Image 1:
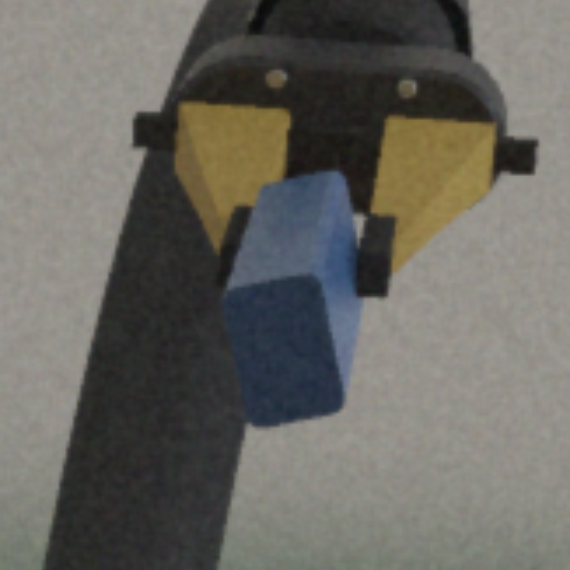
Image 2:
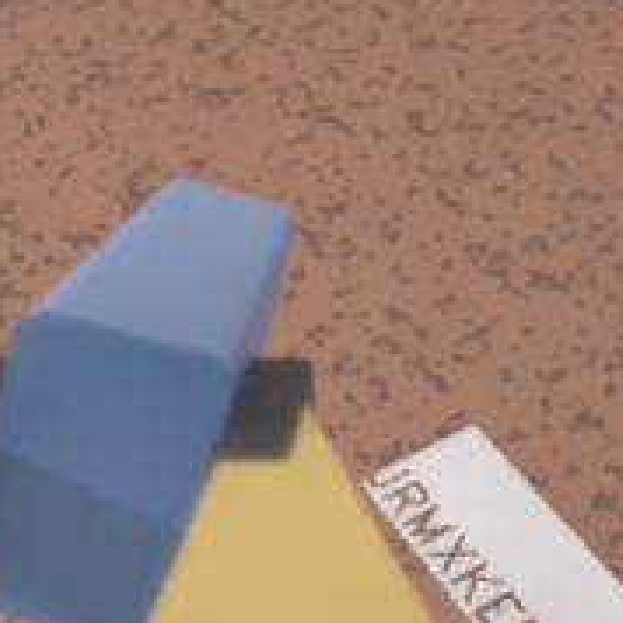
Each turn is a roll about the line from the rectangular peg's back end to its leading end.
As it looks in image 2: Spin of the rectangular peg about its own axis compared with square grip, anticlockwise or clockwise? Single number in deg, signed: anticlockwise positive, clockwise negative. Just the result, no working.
-16
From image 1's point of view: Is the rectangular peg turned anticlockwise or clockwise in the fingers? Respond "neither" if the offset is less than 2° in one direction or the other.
Anticlockwise
